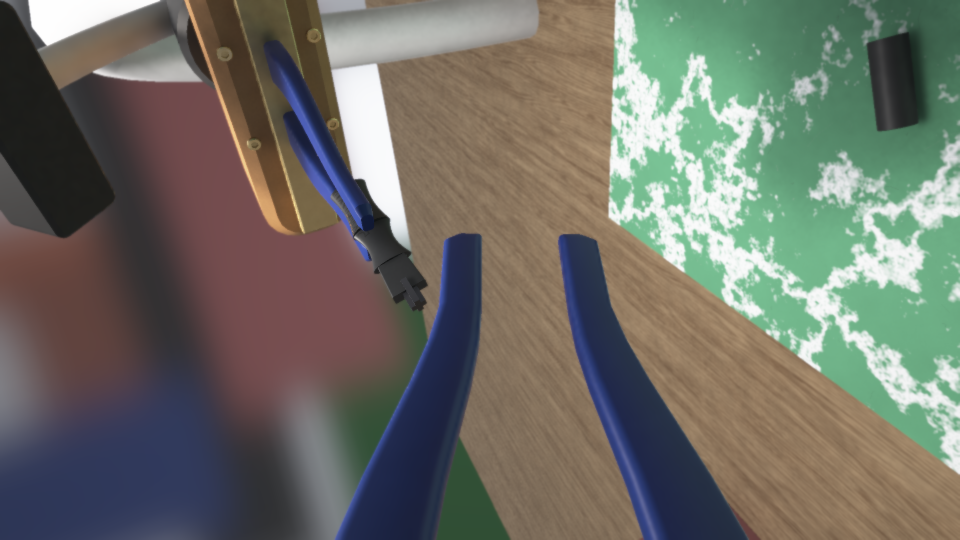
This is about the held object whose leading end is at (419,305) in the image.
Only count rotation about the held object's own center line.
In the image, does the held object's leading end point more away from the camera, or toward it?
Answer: Toward

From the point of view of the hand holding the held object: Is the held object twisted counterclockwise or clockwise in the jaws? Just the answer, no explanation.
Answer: Clockwise

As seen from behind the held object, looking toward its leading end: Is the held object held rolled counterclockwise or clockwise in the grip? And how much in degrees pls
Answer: 13.6° clockwise
